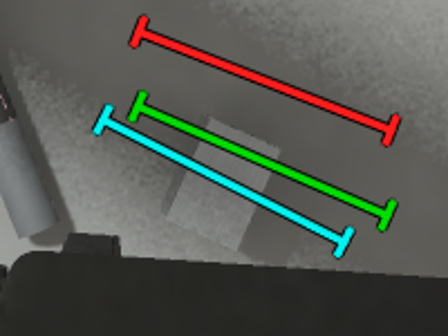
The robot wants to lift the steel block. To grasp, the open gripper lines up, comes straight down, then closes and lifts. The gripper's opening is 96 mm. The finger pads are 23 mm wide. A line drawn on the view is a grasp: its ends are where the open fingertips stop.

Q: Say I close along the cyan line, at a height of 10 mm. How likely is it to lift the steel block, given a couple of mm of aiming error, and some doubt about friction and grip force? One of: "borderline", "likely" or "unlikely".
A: likely
